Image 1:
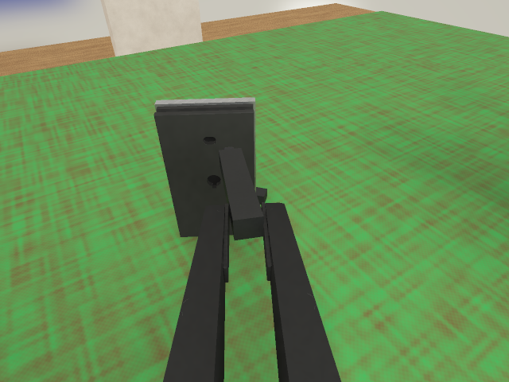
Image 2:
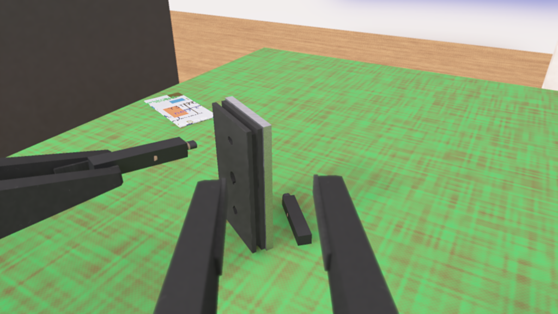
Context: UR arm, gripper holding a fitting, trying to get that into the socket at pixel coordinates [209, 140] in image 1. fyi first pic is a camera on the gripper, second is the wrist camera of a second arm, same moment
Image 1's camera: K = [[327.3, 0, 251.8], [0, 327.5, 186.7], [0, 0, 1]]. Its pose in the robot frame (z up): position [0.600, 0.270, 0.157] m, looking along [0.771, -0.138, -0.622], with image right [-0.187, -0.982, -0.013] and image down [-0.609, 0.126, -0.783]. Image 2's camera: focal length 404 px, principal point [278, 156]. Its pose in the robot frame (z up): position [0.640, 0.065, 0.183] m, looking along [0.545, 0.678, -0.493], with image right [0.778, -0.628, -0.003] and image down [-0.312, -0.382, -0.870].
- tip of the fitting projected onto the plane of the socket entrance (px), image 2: [237, 133]
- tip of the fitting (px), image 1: [228, 150]
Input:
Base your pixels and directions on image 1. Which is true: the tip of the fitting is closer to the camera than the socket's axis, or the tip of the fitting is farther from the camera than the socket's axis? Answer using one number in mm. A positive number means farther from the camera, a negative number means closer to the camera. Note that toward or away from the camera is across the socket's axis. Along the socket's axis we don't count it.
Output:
-11.6
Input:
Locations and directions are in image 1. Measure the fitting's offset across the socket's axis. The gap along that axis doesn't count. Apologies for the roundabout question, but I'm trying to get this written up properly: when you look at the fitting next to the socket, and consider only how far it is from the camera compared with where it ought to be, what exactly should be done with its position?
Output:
Move it farther from the camera
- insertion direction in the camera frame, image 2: [0.86, -0.25, 0.44]
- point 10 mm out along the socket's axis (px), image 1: [208, 150]
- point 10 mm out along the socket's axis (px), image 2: [215, 144]
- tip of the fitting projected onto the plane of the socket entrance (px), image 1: [229, 123]
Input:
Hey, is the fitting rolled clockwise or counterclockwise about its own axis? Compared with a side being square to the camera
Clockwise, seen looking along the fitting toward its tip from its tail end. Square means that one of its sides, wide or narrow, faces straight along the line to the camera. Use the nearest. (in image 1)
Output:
clockwise
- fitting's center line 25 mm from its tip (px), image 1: [235, 178]
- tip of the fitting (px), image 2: [194, 144]
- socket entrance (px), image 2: [230, 140]
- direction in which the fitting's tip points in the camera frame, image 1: [-0.18, -0.54, 0.82]
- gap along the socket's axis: 27.1 mm
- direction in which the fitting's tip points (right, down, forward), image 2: [0.78, -0.24, 0.58]
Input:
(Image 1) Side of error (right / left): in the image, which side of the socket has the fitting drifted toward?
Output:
Right
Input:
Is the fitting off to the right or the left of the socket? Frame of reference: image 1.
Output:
It's off to the right.
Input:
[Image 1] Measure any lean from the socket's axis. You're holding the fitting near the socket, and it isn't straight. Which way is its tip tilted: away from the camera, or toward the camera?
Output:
away
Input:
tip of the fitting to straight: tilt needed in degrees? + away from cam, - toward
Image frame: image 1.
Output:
-6°
